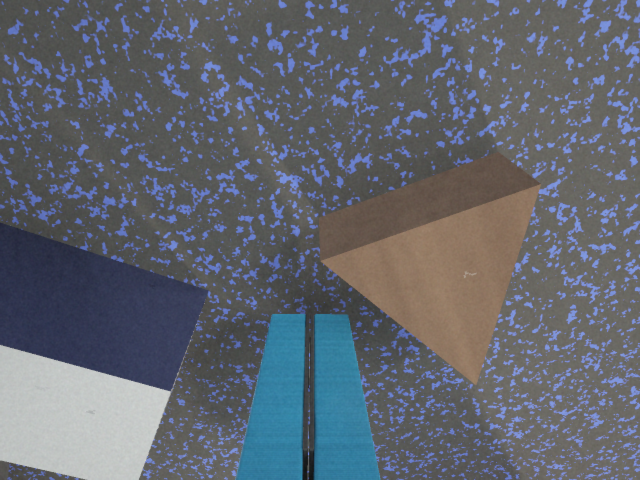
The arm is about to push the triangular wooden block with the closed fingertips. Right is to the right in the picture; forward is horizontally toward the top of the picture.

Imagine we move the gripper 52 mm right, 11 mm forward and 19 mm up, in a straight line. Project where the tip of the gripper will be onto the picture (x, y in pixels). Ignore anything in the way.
(613, 375)

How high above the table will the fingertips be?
28 mm

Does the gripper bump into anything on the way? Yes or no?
Yes
